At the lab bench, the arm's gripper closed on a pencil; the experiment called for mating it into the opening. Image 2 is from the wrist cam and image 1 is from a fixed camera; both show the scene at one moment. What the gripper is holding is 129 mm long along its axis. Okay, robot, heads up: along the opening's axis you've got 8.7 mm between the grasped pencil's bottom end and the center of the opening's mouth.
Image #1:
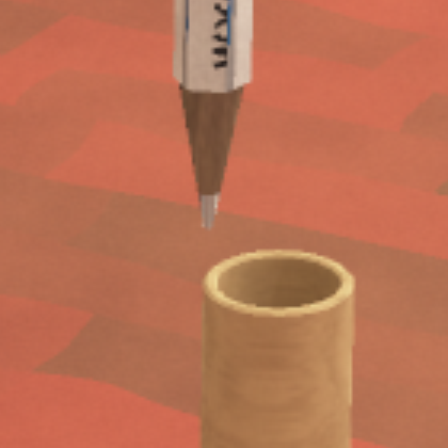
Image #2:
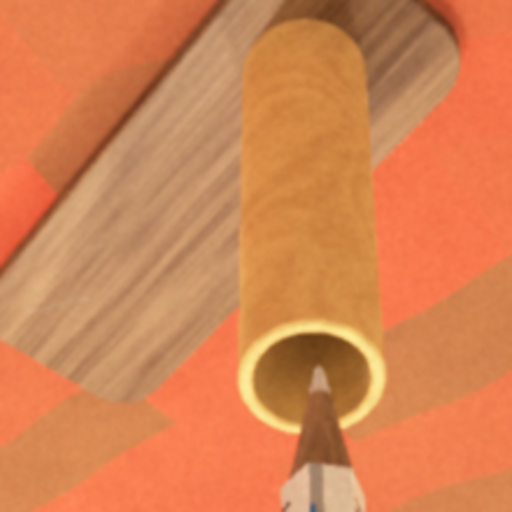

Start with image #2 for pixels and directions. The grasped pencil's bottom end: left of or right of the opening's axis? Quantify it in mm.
right, 0.8 mm
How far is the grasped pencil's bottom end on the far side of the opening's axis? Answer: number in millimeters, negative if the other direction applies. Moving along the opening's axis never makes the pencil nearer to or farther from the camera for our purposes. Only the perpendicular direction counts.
-9.1
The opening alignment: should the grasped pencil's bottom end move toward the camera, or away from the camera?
away
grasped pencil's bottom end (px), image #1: [208, 227]
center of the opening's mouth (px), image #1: [278, 280]
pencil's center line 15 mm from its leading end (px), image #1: [211, 107]
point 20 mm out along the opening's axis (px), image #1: [282, 122]
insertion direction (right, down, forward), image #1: [-0.09, 0.94, 0.34]
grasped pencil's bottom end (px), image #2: [318, 369]
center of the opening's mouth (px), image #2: [311, 381]
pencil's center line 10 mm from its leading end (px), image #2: [320, 433]
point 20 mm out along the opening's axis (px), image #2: [315, 503]
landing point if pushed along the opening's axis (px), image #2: [317, 318]
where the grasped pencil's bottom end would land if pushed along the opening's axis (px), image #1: [206, 296]
